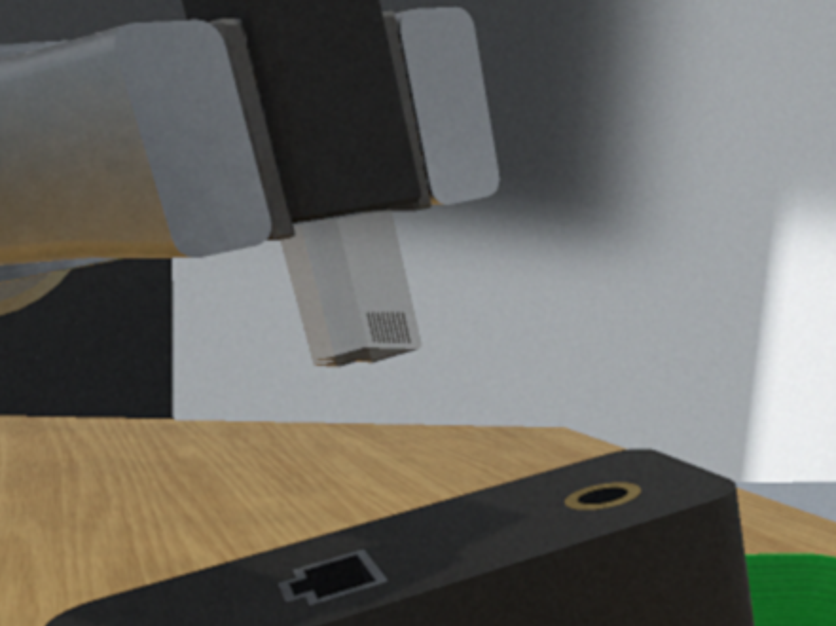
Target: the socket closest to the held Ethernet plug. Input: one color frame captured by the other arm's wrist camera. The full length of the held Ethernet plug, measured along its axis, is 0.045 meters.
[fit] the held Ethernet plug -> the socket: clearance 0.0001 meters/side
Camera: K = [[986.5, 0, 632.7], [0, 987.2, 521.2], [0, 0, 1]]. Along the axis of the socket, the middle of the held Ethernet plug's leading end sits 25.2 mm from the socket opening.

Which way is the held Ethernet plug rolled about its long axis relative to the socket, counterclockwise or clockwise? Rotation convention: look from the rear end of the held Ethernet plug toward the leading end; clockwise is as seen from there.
Counterclockwise
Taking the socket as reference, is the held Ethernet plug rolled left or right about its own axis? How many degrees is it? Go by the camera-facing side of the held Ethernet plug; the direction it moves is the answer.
Right, 21°
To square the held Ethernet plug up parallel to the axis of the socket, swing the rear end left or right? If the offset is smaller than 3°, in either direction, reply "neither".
neither
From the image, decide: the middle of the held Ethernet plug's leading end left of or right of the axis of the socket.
Right
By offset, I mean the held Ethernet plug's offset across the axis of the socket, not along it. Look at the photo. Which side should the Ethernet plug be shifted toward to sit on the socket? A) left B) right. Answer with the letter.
A
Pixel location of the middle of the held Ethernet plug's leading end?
(368, 354)
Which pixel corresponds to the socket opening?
(338, 575)
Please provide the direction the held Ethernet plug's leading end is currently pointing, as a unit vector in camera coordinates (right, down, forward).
[0.15, 0.92, 0.35]
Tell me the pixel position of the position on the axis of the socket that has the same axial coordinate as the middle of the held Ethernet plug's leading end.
(280, 369)
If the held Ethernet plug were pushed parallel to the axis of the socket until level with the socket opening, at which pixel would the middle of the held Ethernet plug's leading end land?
(420, 561)
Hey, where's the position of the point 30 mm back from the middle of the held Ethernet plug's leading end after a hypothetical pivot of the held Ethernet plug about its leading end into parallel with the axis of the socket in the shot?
(296, 63)
